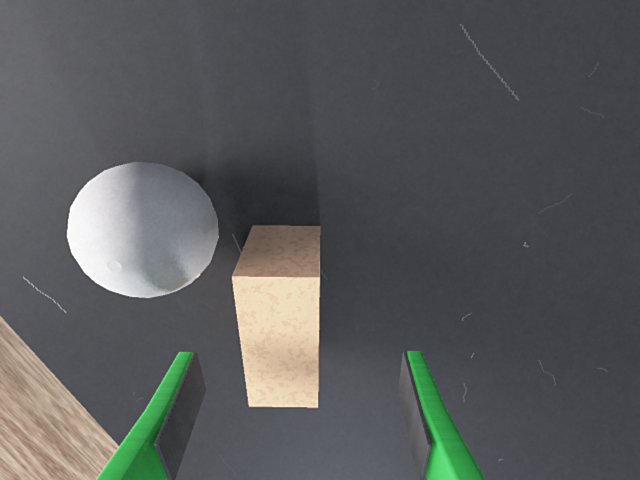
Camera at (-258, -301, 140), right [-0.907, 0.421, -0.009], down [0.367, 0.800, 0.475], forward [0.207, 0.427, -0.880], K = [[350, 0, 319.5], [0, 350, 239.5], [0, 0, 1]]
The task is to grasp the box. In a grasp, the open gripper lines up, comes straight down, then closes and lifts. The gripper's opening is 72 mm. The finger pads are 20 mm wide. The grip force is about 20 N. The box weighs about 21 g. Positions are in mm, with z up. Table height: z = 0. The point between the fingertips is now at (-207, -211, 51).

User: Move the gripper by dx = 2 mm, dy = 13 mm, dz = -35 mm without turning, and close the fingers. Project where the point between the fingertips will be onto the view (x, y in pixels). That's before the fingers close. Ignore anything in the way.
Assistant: (313, 329)

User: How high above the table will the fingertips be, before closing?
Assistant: 16 mm

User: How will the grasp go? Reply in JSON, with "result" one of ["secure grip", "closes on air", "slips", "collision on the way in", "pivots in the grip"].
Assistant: {"result": "secure grip"}

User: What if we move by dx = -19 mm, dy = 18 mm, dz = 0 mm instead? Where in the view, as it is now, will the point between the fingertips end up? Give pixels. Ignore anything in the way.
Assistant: (369, 387)

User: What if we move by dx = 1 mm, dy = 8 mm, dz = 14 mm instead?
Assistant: (306, 420)

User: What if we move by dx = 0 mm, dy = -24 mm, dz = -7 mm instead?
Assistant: (271, 312)

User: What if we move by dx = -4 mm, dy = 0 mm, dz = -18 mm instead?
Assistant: (311, 333)

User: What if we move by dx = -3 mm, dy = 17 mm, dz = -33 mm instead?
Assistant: (327, 334)

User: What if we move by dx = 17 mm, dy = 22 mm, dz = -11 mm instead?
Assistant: (290, 394)

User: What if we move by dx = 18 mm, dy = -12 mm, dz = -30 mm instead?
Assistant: (254, 310)

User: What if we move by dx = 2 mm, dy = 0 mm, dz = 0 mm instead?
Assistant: (295, 372)
